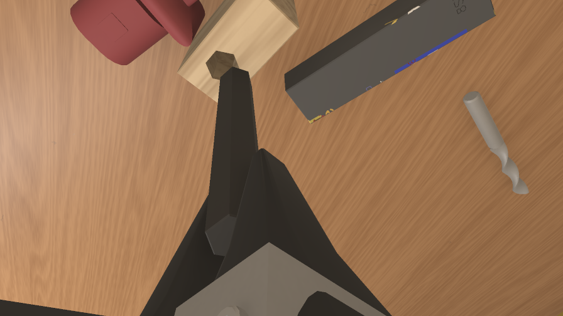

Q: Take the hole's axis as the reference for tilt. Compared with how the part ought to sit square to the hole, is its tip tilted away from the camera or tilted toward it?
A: Away from the camera

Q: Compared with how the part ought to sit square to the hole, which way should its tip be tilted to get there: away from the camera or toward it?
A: Toward it

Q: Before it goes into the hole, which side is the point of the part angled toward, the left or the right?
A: It's angled toward the left.

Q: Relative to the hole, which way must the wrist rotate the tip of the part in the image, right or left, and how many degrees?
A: Right, 3 degrees

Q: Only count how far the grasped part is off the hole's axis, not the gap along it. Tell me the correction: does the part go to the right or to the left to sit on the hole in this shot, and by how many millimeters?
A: To the left, 7.3 millimeters

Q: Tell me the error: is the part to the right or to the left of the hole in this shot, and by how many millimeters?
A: To the right, 7.3 millimeters

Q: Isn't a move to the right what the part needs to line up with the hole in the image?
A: No

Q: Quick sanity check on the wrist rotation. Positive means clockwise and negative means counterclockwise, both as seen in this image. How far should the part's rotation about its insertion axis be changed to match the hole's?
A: -8°

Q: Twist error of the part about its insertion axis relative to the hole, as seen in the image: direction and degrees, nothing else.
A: clockwise 8°

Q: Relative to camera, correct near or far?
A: Near

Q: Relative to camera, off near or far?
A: Far

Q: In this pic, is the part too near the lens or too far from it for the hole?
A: Too far
